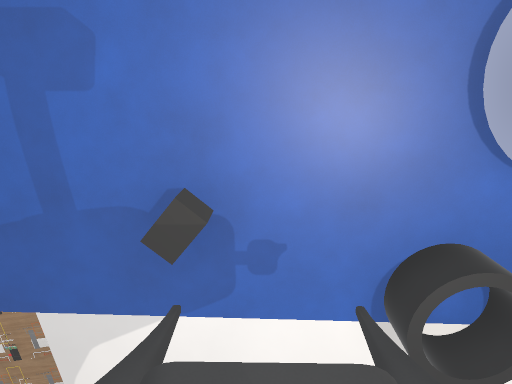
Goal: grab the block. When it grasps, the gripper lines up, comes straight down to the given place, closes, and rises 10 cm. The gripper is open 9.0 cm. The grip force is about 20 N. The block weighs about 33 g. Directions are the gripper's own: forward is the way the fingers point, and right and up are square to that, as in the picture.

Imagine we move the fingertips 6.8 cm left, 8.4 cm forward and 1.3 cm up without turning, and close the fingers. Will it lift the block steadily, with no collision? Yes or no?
Yes

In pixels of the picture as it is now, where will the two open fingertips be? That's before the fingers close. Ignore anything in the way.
[118, 226] and [236, 226]

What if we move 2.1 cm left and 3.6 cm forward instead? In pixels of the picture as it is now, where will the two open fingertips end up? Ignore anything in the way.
[161, 273] and [305, 274]

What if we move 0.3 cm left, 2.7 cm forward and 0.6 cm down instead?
[187, 291] and [338, 292]
